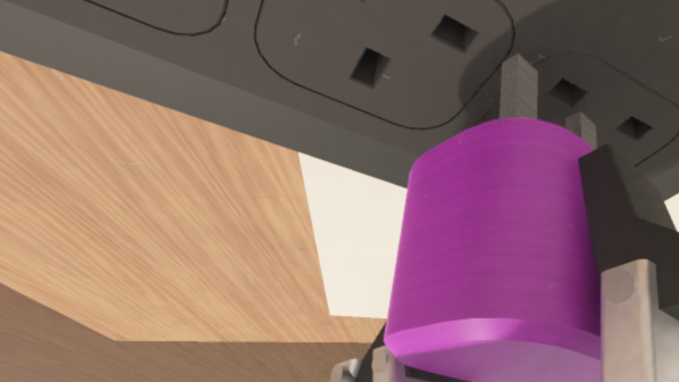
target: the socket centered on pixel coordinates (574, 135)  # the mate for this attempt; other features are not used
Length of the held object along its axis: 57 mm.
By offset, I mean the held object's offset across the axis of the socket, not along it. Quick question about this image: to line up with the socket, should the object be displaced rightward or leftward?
It should be displaced rightward.
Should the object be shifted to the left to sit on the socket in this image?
No
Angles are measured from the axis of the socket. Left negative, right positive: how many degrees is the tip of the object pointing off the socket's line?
5°
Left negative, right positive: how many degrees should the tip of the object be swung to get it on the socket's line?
-5°
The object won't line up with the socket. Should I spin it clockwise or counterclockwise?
Spin it 14° counterclockwise.
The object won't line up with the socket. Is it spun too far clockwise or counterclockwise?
It's spun 14° too far clockwise.
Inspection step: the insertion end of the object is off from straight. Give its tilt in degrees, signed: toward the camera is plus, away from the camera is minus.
3°
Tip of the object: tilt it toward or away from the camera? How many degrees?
Away, 3°
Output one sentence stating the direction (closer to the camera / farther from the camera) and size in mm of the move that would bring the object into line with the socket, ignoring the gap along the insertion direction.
Move it 13.5 mm farther from the camera.
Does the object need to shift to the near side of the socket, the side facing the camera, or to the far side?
far
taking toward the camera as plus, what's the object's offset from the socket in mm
+13.5 mm
